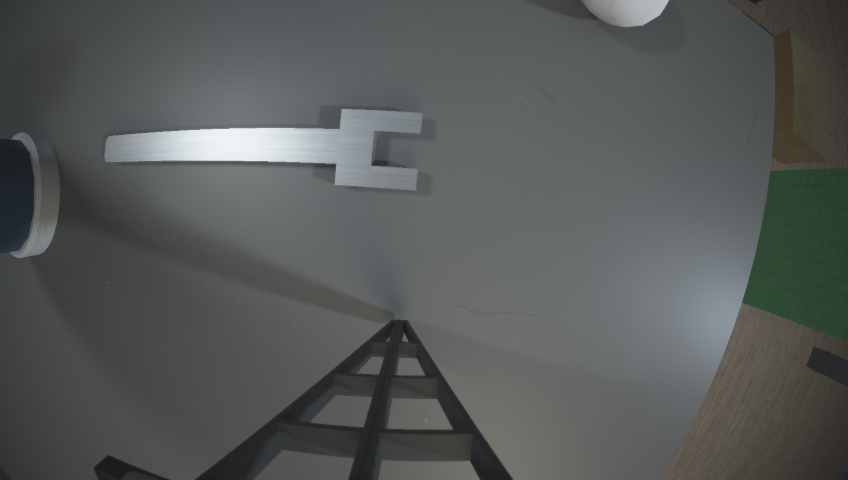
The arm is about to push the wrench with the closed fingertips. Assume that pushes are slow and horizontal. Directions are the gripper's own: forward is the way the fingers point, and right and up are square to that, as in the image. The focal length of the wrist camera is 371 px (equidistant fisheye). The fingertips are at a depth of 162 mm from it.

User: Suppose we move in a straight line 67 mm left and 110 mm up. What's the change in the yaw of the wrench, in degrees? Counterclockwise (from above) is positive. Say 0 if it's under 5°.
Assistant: 23

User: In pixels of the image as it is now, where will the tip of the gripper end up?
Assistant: (258, 85)

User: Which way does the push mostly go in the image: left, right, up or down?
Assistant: up

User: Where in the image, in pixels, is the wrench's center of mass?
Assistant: (245, 145)
